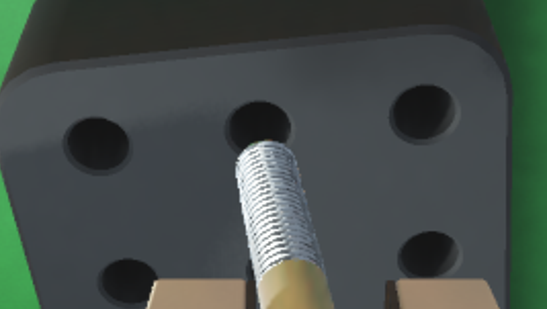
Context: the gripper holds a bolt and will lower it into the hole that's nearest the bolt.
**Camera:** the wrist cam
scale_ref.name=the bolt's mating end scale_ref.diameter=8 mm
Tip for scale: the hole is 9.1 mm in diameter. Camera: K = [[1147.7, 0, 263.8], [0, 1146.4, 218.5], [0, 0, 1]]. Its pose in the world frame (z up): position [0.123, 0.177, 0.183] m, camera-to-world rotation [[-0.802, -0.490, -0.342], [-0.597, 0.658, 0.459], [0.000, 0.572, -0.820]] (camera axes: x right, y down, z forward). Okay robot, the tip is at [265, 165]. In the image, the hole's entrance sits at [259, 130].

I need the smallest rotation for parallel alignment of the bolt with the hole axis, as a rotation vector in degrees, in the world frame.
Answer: [-5, 4, 0]
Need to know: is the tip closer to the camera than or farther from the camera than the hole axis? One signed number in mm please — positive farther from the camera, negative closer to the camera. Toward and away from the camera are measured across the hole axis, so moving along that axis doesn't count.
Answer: -5.6
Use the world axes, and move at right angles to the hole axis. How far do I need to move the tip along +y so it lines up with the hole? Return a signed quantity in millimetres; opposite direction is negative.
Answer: +5.0
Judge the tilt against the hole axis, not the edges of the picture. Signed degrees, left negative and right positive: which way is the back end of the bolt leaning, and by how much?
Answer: +6°
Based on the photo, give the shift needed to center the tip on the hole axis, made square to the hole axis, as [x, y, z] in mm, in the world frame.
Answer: [-2.7, 5.0, 0.0]
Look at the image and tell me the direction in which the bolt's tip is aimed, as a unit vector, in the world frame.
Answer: [0.07, 0.09, -0.99]
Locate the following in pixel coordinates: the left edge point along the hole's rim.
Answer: [228, 130]
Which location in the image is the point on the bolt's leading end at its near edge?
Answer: [265, 139]
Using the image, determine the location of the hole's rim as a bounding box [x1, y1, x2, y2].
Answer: [228, 103, 291, 157]
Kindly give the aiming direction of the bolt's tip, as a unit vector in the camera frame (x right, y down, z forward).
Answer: [-0.11, -0.54, 0.83]
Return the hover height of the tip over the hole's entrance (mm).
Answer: 18.4 mm
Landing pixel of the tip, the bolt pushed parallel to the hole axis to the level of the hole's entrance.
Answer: [265, 96]
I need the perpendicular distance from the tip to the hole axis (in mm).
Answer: 5.7 mm
